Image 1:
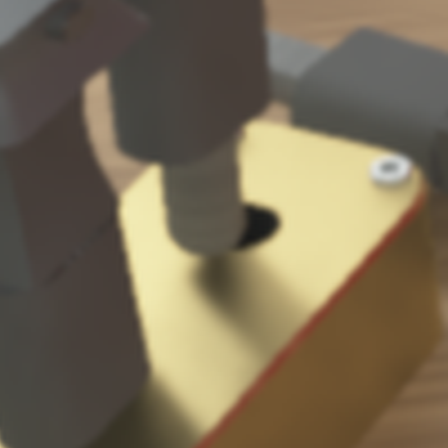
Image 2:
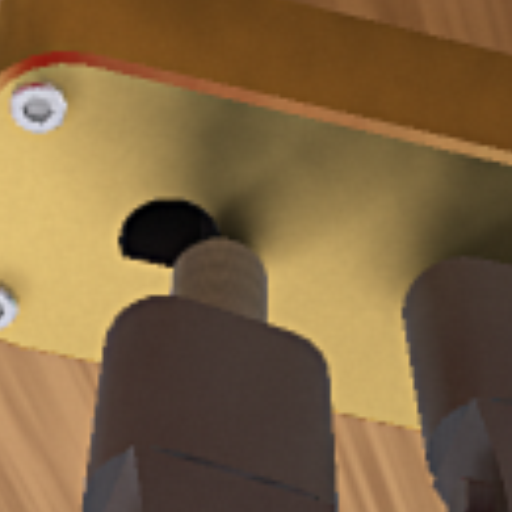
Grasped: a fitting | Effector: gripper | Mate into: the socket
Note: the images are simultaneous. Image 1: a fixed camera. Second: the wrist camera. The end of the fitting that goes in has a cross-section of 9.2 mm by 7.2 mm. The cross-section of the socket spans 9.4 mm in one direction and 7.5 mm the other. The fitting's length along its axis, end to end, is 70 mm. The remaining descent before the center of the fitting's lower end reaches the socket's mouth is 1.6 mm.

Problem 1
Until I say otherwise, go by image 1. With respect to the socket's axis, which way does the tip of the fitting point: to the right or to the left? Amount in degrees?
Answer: 4° left
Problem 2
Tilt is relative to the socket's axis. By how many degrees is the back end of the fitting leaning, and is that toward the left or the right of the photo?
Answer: 4°, toward the right.
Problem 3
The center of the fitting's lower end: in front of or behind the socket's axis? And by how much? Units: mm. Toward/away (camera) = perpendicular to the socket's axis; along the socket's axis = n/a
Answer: 4 mm in front
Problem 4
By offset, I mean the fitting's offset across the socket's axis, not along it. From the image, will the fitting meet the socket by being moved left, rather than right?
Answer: No
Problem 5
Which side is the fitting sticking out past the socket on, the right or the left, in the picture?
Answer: left
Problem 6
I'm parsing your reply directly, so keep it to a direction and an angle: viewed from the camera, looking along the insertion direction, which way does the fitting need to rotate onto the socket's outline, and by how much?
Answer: counterclockwise 5°
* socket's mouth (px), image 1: (239, 226)
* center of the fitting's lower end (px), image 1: (205, 238)
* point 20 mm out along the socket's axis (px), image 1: (215, 82)
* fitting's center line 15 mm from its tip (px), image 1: (195, 128)
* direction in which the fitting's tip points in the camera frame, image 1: [-0.08, 0.78, 0.62]
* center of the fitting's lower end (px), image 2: (219, 271)
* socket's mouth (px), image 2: (169, 241)
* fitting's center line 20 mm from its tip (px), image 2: (215, 391)
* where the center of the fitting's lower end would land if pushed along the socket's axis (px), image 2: (219, 261)
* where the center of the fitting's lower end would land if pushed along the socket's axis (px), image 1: (208, 249)
